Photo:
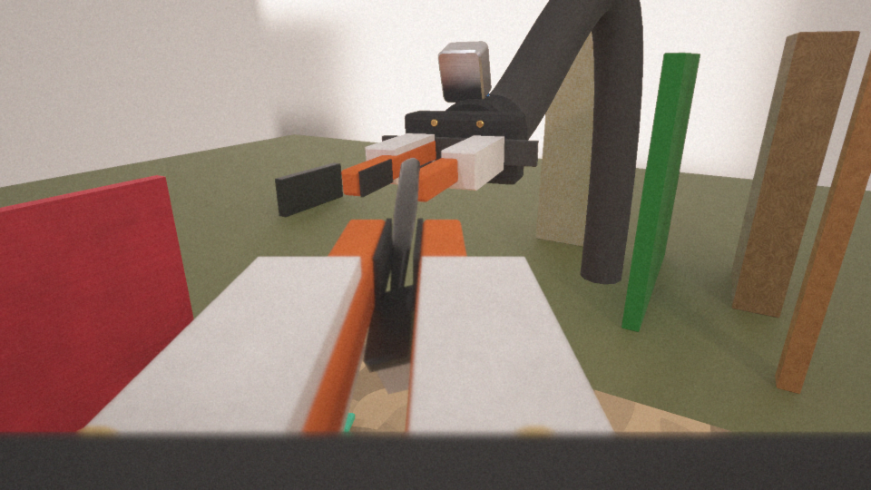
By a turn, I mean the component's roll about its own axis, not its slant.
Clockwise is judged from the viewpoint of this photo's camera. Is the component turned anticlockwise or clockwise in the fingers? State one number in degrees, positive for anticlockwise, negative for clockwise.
18
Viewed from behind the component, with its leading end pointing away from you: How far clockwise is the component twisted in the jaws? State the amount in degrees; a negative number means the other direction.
-18
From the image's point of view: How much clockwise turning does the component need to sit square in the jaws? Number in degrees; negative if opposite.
18
